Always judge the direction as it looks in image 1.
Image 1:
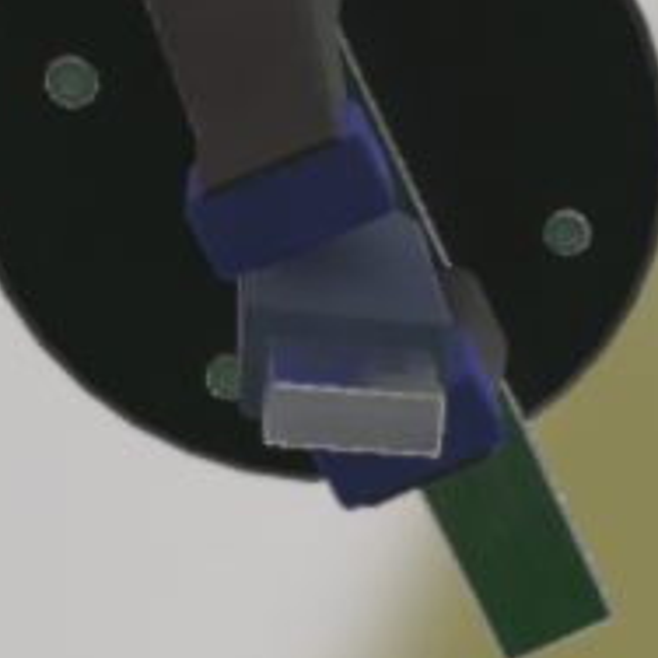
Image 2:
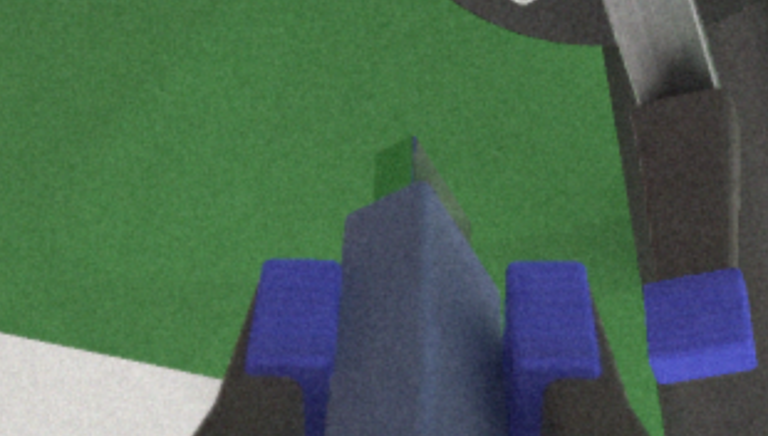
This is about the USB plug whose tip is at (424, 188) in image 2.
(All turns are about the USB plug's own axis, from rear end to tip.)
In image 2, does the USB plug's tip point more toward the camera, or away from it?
Away

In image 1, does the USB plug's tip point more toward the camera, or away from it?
Toward

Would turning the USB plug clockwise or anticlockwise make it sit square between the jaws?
Anticlockwise
